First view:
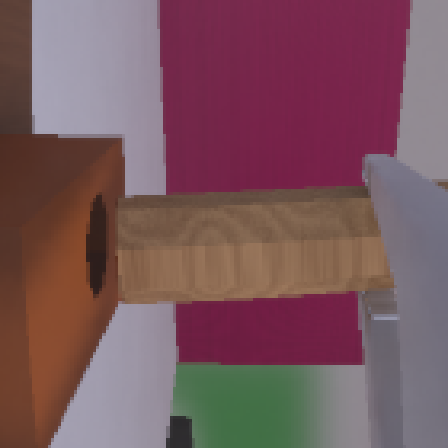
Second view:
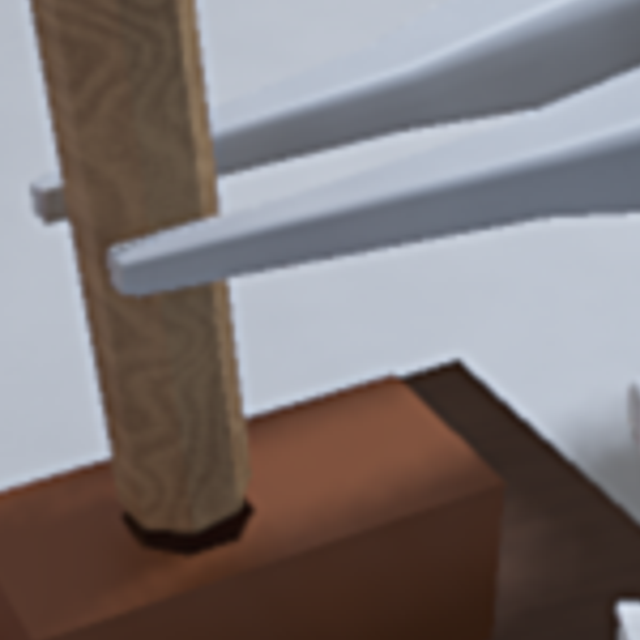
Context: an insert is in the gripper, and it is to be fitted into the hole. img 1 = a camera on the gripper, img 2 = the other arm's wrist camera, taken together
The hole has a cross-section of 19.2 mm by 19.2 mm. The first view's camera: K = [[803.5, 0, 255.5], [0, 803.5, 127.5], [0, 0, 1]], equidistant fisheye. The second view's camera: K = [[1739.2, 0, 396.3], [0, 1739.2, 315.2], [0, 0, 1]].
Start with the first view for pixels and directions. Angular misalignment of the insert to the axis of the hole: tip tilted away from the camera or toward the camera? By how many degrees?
Toward, 5°
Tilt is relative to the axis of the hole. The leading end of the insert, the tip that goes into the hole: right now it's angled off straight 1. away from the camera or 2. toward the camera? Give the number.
2
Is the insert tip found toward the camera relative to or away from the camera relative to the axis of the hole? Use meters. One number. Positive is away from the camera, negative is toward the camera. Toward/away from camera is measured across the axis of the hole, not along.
0.0002
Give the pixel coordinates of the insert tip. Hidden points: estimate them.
(119, 250)
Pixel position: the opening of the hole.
(97, 245)
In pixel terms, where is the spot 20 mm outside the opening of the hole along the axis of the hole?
(202, 248)
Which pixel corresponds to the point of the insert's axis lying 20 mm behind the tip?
(225, 245)
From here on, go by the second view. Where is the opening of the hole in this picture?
(188, 514)
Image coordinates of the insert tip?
(185, 488)
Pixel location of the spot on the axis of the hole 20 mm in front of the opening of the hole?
(183, 406)
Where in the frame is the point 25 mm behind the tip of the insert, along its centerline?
(166, 360)
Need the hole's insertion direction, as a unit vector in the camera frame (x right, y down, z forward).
[-0.03, 0.85, 0.52]
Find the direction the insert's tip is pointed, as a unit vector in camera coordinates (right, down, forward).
[0.04, 0.80, 0.60]
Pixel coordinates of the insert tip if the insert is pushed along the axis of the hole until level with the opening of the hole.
(186, 511)
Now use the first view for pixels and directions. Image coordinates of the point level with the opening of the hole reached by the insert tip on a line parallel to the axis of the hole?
(97, 249)
